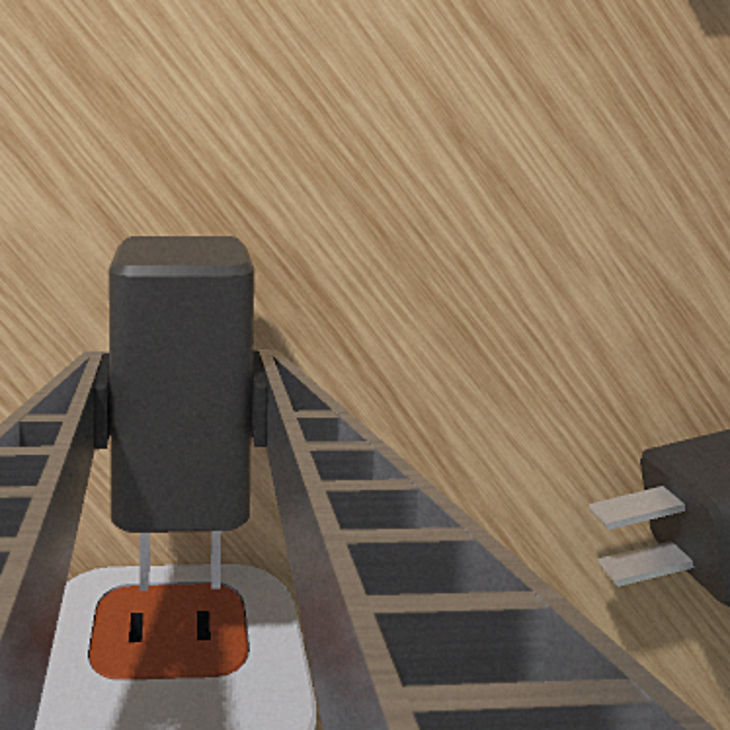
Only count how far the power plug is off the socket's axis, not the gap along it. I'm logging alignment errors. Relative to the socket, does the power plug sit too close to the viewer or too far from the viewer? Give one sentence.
It sits too close to the viewer.
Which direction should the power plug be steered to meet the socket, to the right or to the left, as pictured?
It should be steered to the left.
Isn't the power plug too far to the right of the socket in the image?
Yes
